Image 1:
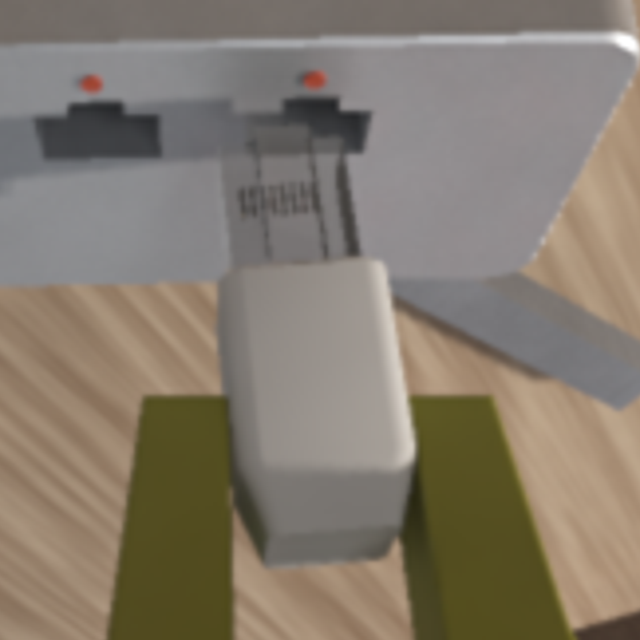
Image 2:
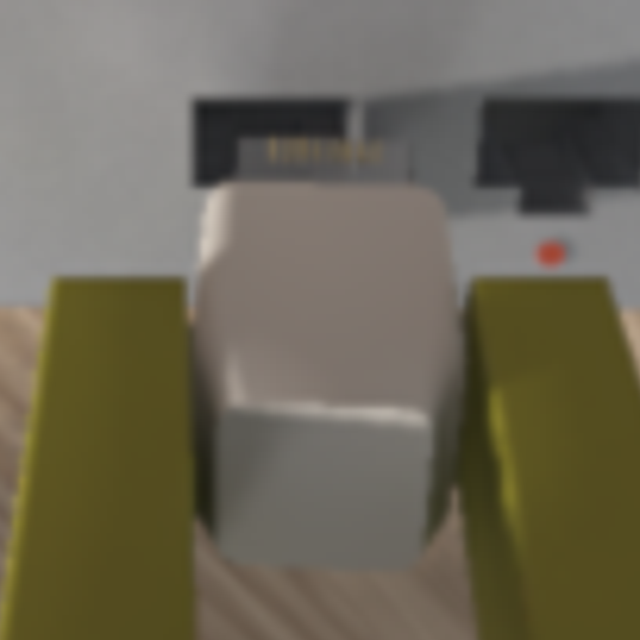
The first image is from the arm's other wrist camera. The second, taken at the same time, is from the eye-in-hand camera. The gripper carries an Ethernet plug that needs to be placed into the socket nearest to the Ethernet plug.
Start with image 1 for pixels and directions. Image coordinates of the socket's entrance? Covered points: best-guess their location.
(306, 134)
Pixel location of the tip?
(277, 160)
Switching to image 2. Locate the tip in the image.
(322, 181)
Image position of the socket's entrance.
(276, 143)
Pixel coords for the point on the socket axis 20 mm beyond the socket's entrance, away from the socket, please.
(292, 258)
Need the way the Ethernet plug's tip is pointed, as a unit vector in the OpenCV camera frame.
[0.10, -0.51, 0.86]
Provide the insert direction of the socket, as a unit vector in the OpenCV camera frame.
[0.03, -0.48, 0.88]
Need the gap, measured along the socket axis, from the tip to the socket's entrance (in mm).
3.9 mm
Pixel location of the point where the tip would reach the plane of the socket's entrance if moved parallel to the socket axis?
(318, 161)
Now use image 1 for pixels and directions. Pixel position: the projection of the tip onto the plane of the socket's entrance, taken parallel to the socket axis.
(276, 126)
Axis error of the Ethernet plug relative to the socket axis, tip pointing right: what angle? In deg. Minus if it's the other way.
-4
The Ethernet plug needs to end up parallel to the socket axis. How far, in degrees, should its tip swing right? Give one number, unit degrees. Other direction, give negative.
+4
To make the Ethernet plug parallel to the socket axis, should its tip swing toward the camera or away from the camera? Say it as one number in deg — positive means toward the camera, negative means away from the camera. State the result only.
+2
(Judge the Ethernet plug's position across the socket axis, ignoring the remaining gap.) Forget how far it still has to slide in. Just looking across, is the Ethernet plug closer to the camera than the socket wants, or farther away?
closer
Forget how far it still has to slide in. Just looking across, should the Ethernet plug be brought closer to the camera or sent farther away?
farther away
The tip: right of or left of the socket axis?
left
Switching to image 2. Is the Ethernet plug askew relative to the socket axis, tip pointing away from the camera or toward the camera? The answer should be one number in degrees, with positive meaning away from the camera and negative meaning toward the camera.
-1
